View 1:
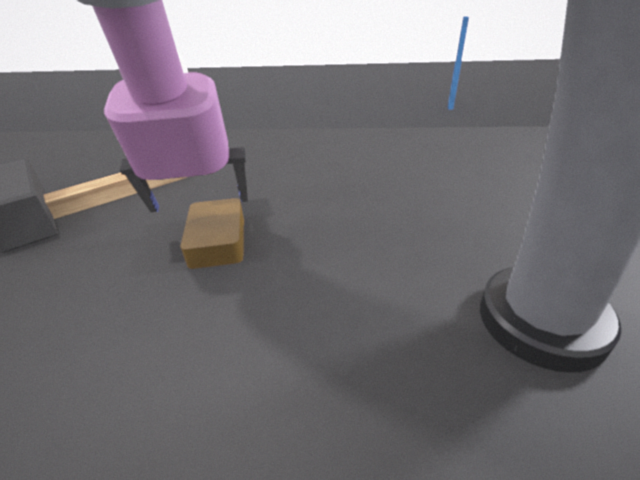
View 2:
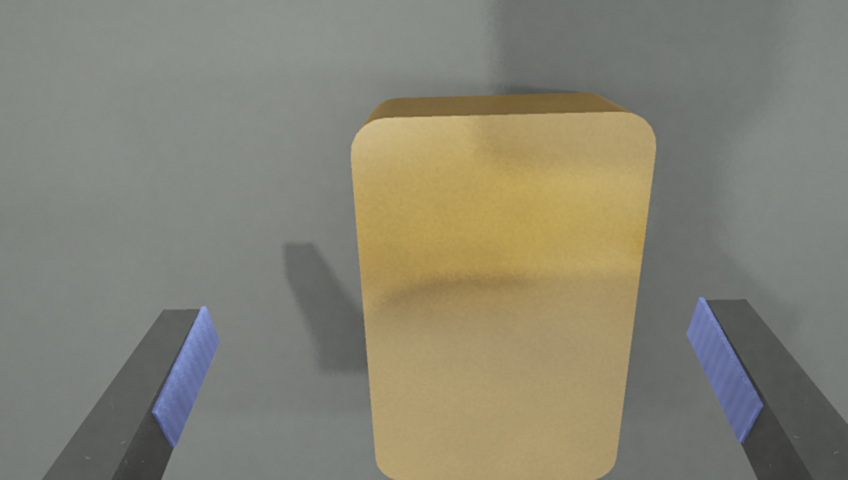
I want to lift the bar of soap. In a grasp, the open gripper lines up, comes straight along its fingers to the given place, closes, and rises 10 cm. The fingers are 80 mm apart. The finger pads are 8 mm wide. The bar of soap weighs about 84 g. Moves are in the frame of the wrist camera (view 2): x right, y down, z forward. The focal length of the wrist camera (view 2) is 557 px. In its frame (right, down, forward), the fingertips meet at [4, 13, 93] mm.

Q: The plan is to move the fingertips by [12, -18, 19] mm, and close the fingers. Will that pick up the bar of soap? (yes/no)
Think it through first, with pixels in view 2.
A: Open fingertips: [305, 219] and [704, 210]
Their height above the table: 14 mm
Way in: clear.
The fingers overlap it by 11 mm from their tips.
Width at the pads: 52 mm
Once gripped, the pads press on it head-on.
Weight: about 84 g
Center of mass: [492, 295]
The pads can hold that.
Answer: yes
